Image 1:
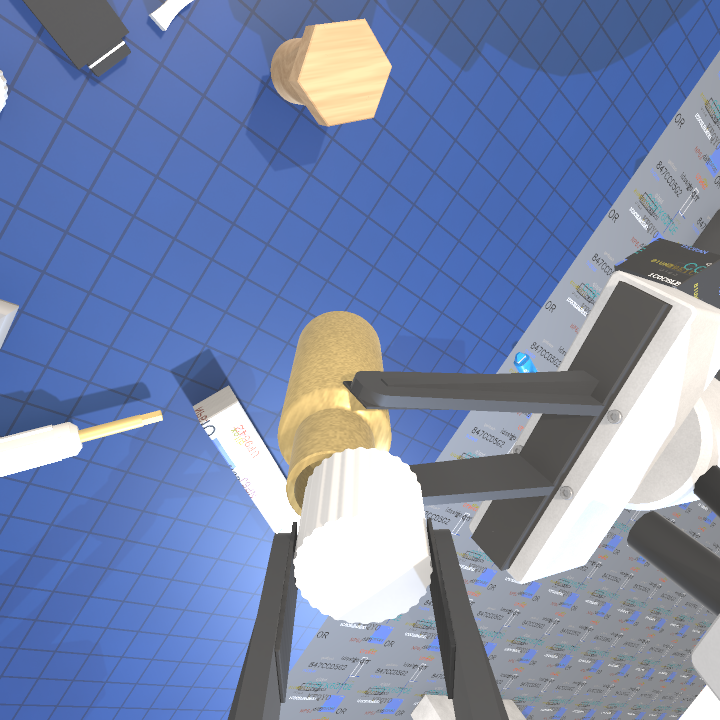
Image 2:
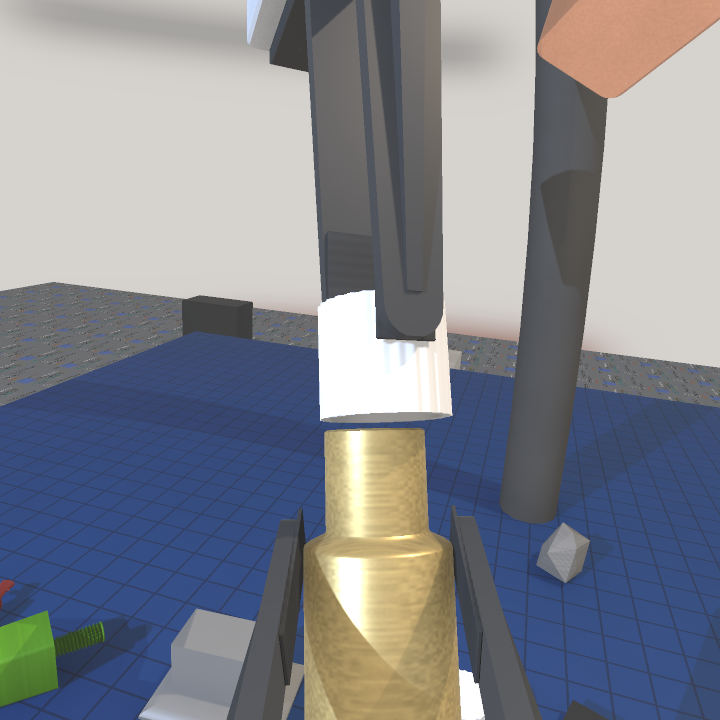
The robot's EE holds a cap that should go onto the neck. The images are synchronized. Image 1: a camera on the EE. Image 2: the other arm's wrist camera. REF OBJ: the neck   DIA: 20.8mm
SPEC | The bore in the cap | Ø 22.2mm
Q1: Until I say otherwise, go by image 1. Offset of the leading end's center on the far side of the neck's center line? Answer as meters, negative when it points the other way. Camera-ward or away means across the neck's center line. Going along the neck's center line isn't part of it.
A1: 0.0001
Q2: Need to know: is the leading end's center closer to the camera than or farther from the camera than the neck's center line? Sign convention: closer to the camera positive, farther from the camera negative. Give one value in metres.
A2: -0.0001
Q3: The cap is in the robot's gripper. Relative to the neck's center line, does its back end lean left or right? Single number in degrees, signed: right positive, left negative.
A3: -1
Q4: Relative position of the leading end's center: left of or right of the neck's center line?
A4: right
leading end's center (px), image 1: (363, 497)
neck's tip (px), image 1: (331, 491)
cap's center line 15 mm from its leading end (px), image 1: (362, 544)
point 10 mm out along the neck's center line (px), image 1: (330, 520)
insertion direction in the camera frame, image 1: [-0.01, -0.38, 0.93]
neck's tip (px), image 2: (374, 429)
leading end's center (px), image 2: (385, 418)
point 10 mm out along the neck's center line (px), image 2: (372, 381)
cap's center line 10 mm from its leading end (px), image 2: (383, 367)
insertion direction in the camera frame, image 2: [0.02, 0.98, -0.17]
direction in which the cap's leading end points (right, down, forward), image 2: [0.03, 0.98, -0.19]
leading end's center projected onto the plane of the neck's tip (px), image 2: (386, 428)
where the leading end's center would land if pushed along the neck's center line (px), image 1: (363, 492)
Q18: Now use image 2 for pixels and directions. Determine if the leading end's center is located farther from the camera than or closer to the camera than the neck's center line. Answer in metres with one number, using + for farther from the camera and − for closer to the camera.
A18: -0.0066
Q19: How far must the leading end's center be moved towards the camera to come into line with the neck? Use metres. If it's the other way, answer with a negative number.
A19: -0.0066
